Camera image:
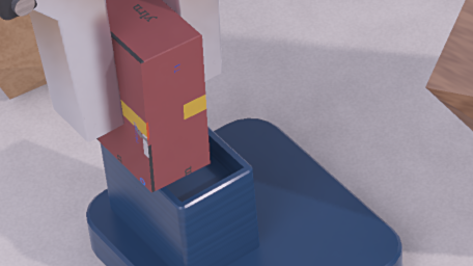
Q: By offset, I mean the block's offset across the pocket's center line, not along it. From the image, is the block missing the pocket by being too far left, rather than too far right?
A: Yes
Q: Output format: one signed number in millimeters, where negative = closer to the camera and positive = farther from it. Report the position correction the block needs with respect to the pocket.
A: 5
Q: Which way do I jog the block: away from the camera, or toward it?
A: away
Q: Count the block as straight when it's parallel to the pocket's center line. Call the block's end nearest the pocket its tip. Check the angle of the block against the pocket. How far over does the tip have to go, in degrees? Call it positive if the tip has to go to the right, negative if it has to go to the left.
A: +2°
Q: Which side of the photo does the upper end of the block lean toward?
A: The right.
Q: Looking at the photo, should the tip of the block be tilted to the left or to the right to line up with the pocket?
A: To the right.
